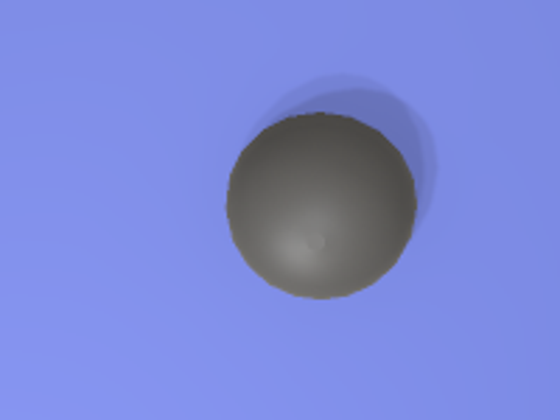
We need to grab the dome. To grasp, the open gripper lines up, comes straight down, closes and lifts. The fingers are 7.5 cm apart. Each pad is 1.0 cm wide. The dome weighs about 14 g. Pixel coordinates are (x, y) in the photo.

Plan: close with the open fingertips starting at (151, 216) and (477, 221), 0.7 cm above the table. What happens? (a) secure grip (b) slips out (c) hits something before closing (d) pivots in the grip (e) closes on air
a
